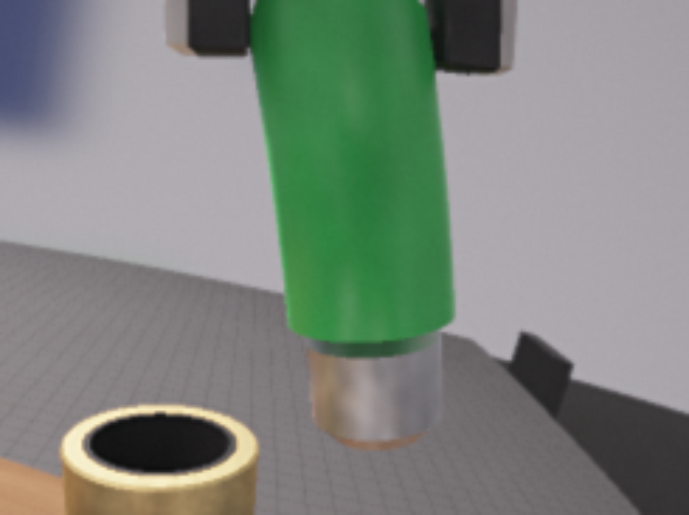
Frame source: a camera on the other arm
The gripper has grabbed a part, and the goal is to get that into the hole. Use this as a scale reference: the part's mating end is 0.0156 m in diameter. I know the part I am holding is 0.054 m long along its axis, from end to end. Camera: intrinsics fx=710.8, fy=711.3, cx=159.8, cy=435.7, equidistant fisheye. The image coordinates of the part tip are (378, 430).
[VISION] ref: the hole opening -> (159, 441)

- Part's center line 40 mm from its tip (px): (346, 82)
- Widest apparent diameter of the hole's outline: 141 px
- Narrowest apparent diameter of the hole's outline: 58 px
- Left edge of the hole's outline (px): (91, 436)
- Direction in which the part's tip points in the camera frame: [0.16, 0.91, 0.39]
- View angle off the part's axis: 65°
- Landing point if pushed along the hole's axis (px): (377, 438)

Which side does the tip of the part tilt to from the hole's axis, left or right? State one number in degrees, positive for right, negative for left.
9

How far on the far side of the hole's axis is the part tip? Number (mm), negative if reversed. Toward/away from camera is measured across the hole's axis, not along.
5.0
